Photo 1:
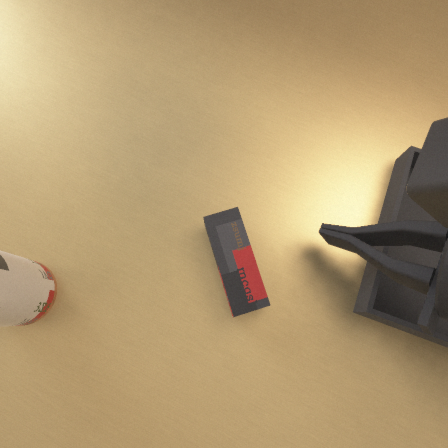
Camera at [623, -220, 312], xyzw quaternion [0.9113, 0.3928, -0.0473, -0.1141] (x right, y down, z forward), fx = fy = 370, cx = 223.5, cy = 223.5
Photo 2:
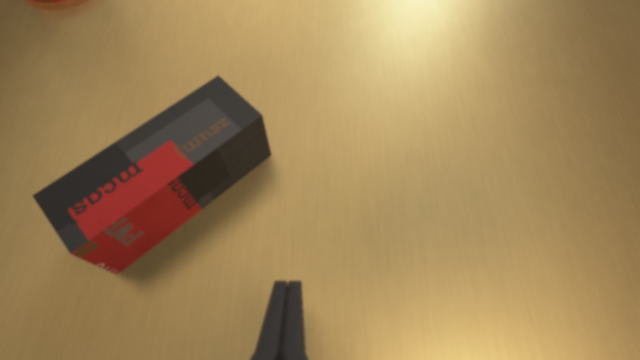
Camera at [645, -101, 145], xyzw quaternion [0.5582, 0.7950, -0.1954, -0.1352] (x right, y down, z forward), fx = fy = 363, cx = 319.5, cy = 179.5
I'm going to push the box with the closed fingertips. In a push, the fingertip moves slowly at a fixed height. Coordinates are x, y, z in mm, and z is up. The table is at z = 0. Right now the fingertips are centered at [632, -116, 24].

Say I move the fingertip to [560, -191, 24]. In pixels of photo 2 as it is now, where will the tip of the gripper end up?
[191, 84]

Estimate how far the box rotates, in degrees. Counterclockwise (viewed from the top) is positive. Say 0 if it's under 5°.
46

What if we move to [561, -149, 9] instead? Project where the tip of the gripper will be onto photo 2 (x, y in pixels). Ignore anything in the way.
[282, 132]

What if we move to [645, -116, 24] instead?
[273, 351]
